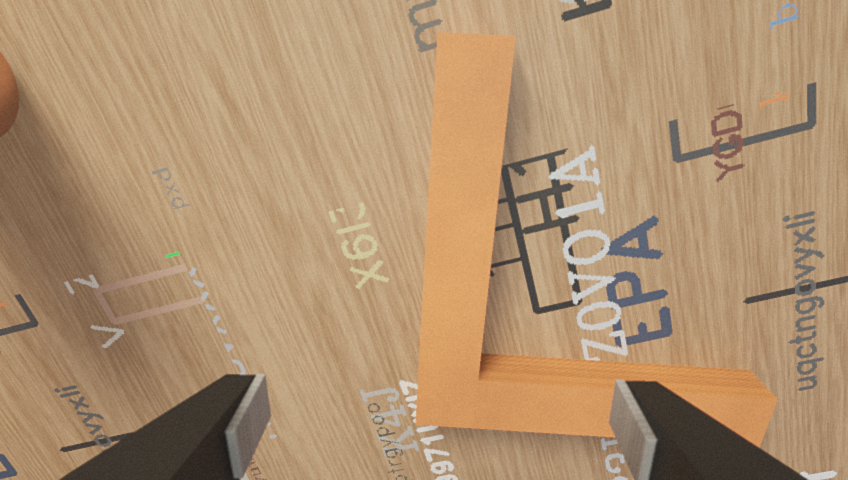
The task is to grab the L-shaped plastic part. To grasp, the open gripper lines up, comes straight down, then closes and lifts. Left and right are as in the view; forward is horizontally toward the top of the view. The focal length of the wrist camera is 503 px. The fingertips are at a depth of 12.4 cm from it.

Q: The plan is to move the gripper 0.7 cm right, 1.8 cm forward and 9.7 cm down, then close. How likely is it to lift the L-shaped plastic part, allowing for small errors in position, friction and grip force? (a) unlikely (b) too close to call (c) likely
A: c

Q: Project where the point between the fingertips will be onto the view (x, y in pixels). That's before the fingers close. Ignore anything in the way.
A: [456, 208]
